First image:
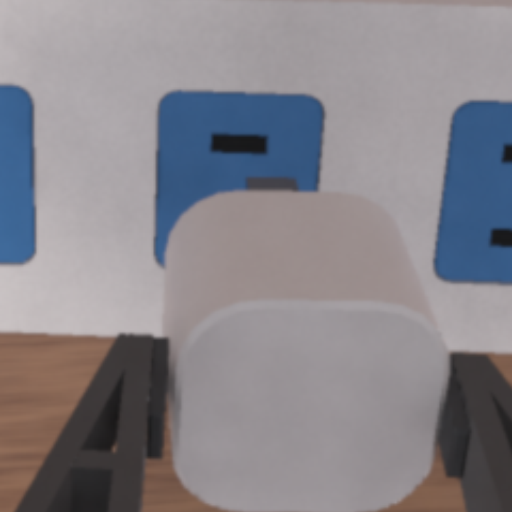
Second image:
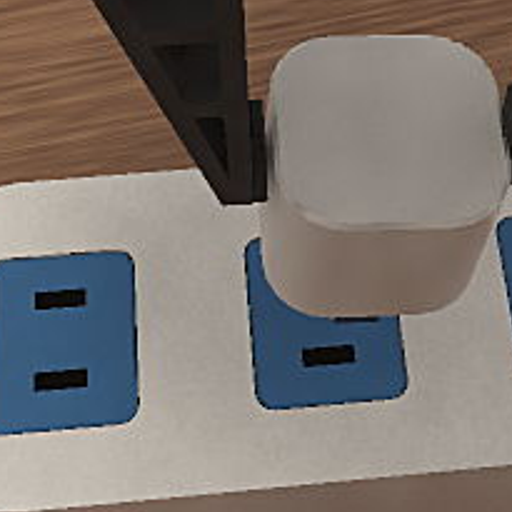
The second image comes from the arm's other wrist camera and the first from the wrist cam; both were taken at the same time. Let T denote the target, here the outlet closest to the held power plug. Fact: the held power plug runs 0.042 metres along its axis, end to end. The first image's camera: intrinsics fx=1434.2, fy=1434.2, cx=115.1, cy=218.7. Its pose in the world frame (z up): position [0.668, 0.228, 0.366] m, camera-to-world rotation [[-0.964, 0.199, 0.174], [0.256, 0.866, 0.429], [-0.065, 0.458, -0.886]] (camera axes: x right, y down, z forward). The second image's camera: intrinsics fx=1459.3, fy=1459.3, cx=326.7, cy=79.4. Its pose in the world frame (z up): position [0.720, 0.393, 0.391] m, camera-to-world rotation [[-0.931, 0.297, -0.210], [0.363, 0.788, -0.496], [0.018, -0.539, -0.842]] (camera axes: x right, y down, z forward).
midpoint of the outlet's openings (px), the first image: (236, 186)
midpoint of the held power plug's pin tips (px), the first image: (266, 225)
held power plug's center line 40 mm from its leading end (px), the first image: (306, 404)
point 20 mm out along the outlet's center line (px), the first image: (238, 256)
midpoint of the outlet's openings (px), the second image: (324, 315)
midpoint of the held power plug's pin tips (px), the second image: (350, 277)
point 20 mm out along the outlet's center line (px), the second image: (326, 256)
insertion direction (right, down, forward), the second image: [-0.02, 0.54, 0.84]
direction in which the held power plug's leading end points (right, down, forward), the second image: [-0.10, 0.54, 0.84]
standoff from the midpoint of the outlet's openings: 0.012 m
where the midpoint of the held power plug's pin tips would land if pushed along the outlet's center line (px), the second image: (348, 311)
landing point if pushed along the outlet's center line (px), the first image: (263, 185)
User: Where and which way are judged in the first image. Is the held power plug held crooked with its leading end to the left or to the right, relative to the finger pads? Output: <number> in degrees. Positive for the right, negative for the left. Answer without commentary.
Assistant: -5
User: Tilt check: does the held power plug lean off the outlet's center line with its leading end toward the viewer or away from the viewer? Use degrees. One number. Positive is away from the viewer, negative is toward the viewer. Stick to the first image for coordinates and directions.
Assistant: -1
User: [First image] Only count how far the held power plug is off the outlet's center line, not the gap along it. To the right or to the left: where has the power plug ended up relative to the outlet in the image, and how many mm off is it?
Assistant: To the right, 4 mm
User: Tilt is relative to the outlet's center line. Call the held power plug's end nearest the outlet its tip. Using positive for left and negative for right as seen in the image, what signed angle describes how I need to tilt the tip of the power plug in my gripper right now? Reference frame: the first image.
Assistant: -4°
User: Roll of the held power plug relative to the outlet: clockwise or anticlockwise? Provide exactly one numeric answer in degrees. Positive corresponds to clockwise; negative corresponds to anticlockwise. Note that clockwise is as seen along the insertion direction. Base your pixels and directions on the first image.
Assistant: 1
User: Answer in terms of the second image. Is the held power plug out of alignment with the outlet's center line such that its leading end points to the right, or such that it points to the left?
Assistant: left
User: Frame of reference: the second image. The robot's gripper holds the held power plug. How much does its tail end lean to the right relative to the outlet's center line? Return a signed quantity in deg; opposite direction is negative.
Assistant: 5
